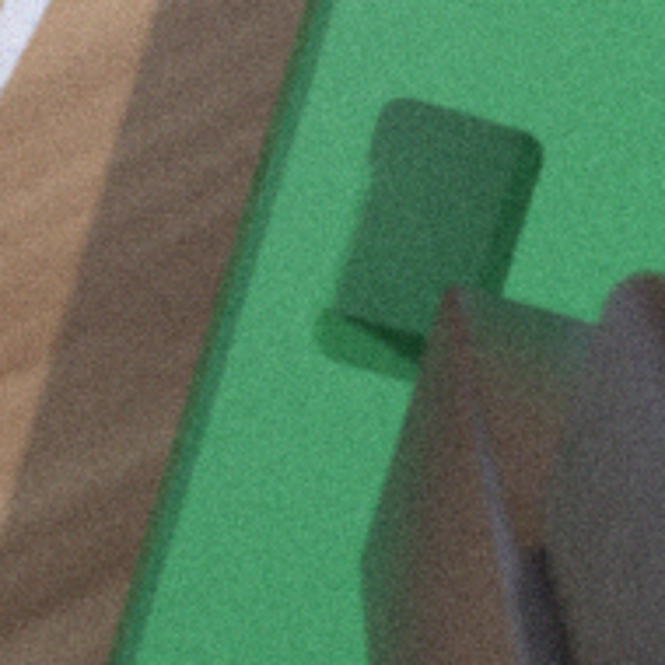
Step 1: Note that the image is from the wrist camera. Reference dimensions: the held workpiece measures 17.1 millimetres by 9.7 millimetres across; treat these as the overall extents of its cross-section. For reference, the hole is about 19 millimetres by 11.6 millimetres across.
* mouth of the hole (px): (427, 246)
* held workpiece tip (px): (487, 453)
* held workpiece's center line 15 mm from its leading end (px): (509, 558)
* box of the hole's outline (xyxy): [305, 89, 551, 400]
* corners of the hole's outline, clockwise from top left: (386, 89), (551, 138), (468, 400), (305, 352)
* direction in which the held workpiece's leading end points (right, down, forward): [0.02, -0.11, 0.99]
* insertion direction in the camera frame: [0.02, -0.11, 0.99]
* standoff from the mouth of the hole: 42.8 mm
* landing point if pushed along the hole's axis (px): (439, 238)

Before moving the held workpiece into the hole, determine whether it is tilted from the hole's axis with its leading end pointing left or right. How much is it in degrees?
0 deg

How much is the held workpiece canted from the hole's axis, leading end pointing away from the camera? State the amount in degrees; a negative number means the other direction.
0
